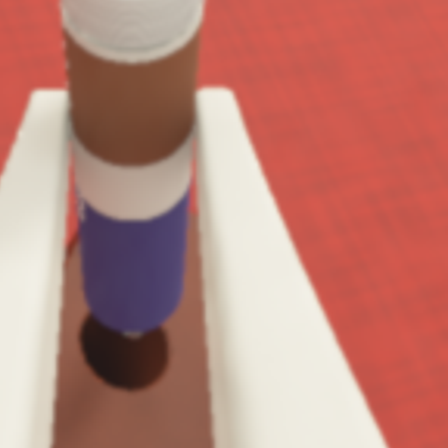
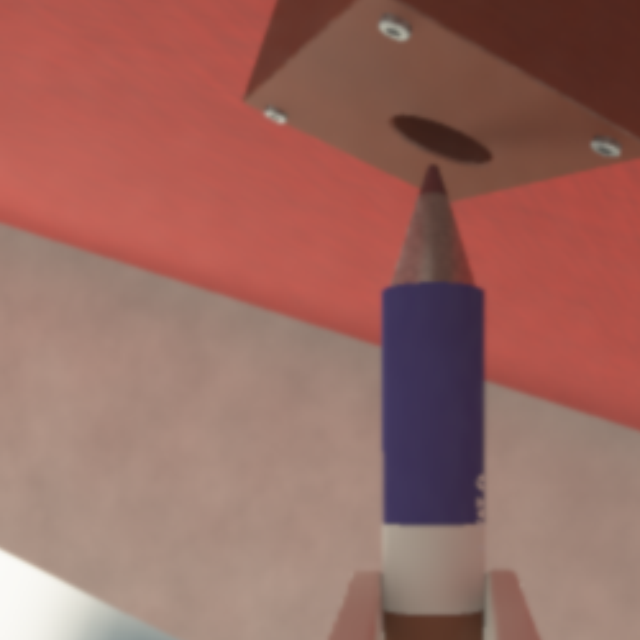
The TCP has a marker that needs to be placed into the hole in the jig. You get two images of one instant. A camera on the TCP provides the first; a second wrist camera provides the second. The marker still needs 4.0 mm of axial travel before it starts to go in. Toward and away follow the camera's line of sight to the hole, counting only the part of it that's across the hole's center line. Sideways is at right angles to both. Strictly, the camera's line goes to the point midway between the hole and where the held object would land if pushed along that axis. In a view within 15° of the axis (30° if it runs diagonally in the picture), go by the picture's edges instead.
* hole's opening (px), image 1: (125, 343)
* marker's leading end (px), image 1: (133, 334)
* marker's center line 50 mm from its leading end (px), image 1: (132, 194)
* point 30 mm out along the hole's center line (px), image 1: (187, 270)
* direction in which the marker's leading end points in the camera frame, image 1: [0.00, 0.61, 0.79]
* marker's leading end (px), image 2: (432, 165)
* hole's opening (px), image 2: (441, 142)
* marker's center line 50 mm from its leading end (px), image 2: (433, 475)
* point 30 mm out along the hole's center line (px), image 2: (378, 318)
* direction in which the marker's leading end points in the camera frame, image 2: [0.00, -1.00, -0.04]
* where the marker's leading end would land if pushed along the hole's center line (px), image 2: (441, 142)
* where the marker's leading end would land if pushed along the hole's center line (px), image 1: (125, 343)
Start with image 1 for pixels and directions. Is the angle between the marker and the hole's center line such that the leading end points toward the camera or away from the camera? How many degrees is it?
away, 13 deg
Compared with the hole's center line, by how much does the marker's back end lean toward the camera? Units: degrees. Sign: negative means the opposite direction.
13
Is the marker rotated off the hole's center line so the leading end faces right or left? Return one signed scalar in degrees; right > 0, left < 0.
15
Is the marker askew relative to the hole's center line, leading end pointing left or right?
right
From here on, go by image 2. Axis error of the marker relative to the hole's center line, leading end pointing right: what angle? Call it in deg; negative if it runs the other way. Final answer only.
-20
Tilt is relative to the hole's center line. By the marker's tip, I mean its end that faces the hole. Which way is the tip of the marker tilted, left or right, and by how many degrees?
Left, 20 degrees
